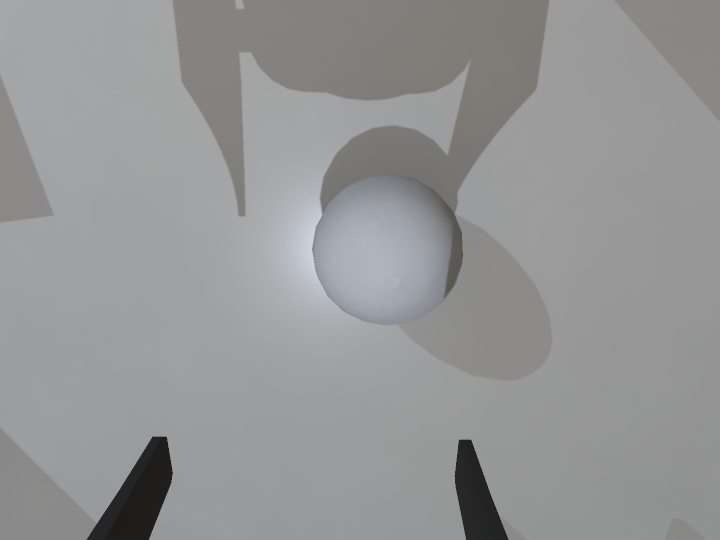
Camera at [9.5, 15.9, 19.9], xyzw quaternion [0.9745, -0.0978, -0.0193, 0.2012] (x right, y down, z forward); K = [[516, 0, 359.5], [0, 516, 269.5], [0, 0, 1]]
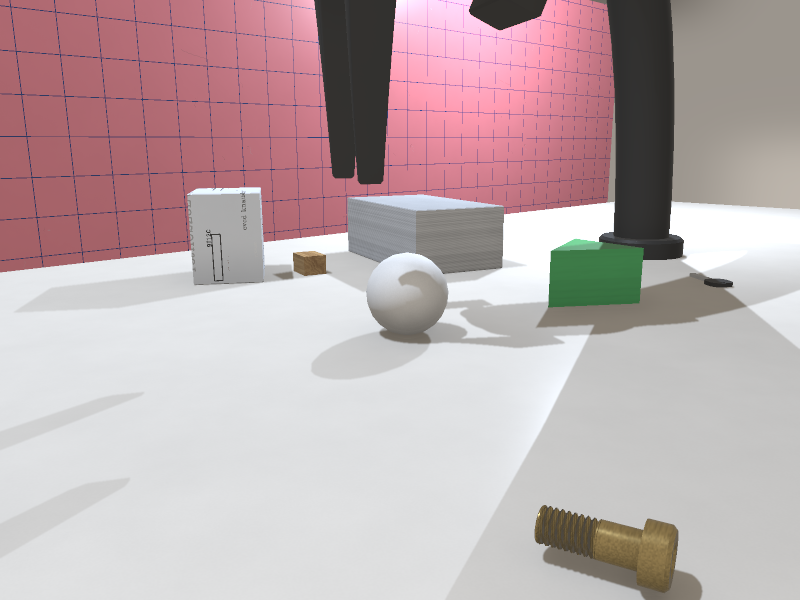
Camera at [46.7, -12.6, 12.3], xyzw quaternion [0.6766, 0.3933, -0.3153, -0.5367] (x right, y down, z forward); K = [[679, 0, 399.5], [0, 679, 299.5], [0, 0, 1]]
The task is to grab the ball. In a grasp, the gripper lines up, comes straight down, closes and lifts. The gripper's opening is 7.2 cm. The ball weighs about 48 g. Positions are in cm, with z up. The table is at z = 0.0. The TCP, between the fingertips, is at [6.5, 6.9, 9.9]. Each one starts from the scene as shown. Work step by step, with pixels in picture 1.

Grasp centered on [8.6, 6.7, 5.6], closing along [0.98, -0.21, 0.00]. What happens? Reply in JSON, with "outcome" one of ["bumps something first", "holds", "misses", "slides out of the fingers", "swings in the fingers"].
Open fingertips: [275, 352] and [496, 355]
Their height above the table: 5.6 cm
Way in: clear.
Between the pads: nothing. They close 0.9 cm short of it.
Answer: {"outcome": "misses"}

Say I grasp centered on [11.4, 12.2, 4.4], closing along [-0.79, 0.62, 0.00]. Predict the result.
Open fingertips: [337, 109] and [544, 216]
Their height above the table: 4.4 cm
Way in: clear.
Between the pads: nothing. They close 1.0 cm to the side of it.
Answer: The fingers miss it, and close on air.

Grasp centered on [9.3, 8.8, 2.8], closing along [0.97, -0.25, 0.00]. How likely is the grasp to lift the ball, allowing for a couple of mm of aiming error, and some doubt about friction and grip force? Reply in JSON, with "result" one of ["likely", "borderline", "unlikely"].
Open fingertips: [292, 253] and [492, 263]
Their height above the table: 2.8 cm
Way in: clear.
The fingers overlap it by 2.6 cm from their tips.
Width at the pads: 5.3 cm
Once gripped, the pads press on it about 5° from head-on.
Weight: about 48 g
Center of mass: [387, 250], 0.3 cm horizontally from the middle of where it's gripped
The pads can hold that.
Answer: {"result": "likely"}
